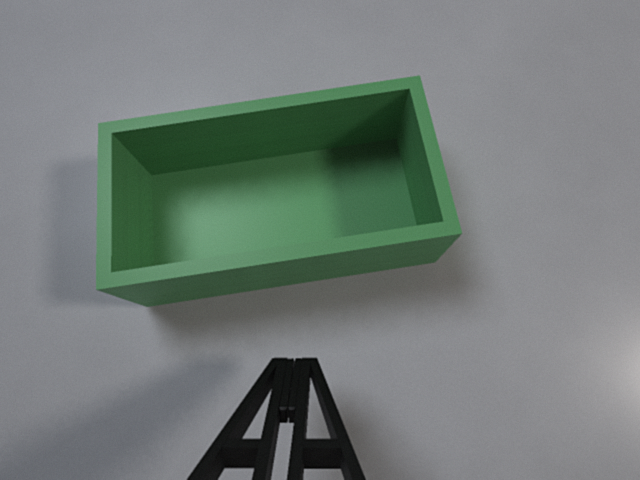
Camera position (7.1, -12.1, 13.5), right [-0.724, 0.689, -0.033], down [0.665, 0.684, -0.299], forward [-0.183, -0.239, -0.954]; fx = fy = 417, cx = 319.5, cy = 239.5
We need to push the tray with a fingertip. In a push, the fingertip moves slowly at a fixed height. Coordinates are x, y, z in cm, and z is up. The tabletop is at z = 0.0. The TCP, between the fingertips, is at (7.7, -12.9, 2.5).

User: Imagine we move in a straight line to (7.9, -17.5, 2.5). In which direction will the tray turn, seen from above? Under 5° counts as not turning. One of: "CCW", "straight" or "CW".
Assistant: CW
